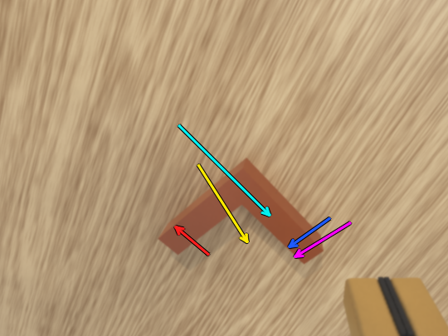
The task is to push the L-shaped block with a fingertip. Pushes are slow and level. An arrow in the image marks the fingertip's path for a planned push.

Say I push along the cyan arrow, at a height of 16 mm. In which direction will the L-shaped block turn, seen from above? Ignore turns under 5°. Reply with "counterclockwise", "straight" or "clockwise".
clockwise
